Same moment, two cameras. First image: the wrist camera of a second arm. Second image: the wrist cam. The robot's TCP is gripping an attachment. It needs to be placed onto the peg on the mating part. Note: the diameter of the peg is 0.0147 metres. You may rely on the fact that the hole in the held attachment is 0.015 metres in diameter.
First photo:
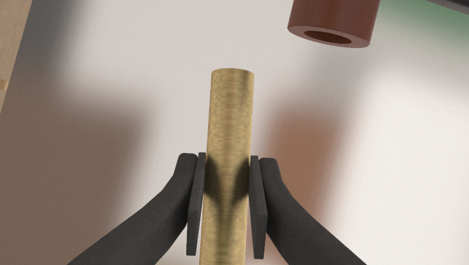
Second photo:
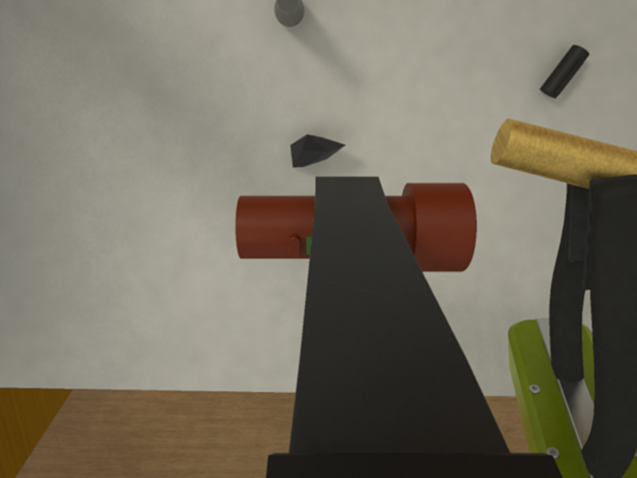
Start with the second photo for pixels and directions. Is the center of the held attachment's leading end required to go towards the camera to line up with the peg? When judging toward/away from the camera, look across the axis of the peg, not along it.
no
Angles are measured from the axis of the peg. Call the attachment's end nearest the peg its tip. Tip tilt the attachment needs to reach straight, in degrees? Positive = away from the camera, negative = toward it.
-5°
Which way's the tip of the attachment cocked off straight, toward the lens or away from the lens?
Away
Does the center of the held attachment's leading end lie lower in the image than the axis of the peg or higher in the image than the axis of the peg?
lower
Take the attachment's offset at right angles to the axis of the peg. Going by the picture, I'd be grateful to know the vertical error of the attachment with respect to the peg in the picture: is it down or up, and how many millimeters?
Down, 27.6 mm
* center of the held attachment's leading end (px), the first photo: (327, 37)
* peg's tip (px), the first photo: (232, 74)
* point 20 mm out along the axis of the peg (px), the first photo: (236, 18)
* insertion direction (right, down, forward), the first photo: [-0.05, 0.99, -0.15]
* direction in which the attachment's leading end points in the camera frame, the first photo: [-0.23, 0.97, 0.04]
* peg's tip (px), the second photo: (500, 141)
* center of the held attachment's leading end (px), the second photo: (461, 227)
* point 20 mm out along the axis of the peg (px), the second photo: (439, 125)
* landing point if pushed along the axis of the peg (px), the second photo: (490, 235)
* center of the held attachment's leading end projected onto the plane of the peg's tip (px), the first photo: (326, 64)
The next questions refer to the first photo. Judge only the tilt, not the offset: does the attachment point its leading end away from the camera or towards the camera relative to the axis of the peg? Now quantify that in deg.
away, 10 deg
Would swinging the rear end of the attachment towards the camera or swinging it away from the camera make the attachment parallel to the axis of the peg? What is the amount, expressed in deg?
away, 10 deg
